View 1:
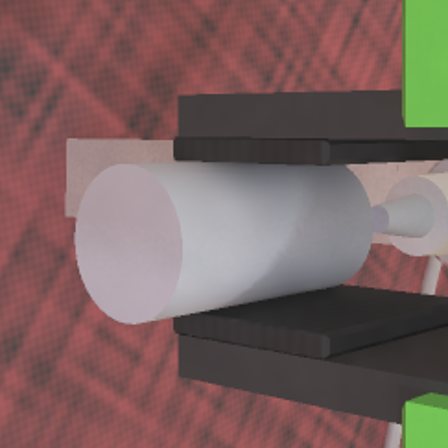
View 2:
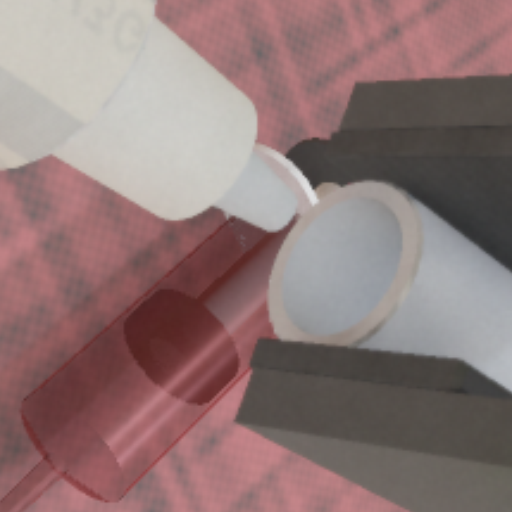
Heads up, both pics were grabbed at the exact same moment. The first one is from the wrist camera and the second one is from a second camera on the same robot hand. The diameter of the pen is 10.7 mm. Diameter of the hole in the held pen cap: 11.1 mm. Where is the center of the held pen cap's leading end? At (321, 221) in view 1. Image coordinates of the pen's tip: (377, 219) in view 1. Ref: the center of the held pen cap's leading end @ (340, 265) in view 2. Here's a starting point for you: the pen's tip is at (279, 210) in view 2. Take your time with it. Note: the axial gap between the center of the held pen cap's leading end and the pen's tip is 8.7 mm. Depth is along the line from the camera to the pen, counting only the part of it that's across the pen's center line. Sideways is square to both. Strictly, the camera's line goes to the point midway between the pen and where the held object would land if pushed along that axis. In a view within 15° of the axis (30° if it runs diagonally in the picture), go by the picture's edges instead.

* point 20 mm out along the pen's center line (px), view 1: (263, 228)
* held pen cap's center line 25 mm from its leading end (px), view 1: (153, 240)
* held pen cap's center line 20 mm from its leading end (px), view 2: (489, 364)
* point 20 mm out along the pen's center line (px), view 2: (443, 328)
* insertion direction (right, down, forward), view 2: [-0.57, -0.48, -0.67]
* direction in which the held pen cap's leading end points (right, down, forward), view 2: [-0.58, -0.46, -0.68]
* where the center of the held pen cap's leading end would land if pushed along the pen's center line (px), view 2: (264, 210)
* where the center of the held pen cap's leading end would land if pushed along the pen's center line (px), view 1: (367, 218)
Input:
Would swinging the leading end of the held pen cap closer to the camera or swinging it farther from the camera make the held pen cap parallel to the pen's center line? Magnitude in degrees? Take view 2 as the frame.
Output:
farther, 1 deg
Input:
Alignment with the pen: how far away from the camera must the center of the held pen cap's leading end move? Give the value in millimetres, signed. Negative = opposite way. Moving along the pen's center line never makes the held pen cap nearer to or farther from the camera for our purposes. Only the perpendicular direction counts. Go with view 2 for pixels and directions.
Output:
-1.3
